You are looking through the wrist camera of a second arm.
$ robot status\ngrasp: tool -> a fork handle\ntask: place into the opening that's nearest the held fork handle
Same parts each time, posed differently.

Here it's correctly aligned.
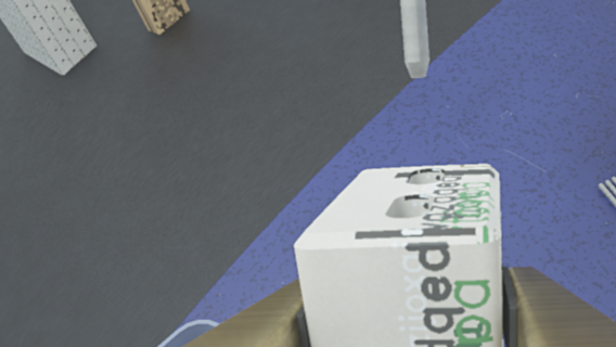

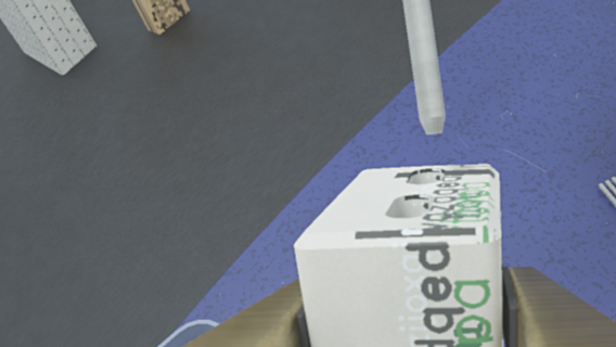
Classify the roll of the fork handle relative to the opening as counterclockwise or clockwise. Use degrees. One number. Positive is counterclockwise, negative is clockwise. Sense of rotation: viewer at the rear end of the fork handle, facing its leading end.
17
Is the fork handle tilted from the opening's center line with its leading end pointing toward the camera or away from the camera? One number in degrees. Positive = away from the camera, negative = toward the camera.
-8
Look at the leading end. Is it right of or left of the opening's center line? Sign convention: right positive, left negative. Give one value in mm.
3
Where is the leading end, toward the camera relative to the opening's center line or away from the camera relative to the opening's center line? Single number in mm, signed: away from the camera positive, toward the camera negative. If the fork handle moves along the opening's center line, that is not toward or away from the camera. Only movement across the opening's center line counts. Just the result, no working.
-3
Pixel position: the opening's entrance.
[425, 175]

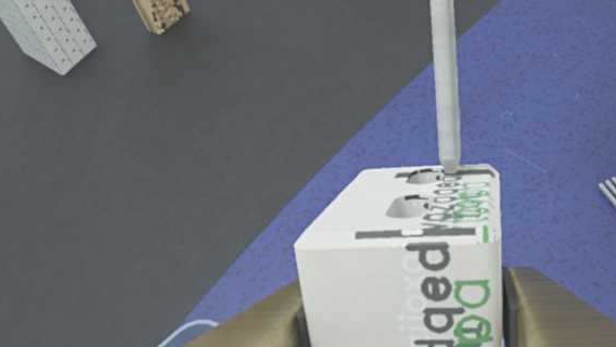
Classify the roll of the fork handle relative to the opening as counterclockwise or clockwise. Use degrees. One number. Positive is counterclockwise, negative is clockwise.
0
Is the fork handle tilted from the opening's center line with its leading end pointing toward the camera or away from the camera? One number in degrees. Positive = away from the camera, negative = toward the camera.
-2
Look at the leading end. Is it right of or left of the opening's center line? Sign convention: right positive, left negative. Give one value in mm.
7
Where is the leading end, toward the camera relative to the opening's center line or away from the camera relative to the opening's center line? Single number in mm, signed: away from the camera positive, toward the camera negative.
-1
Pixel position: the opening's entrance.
[425, 175]

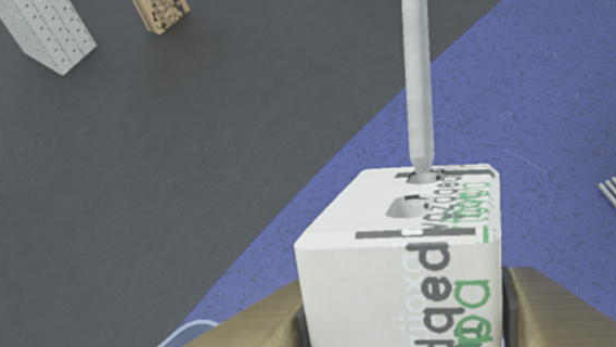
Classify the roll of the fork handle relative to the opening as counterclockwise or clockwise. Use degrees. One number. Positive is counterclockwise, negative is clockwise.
0
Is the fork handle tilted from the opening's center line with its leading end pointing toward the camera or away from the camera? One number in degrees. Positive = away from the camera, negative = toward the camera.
-8
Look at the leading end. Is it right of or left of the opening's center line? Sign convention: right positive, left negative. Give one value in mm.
-1
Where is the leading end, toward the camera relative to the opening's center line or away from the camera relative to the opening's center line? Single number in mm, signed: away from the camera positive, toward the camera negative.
-4
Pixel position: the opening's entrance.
[425, 175]
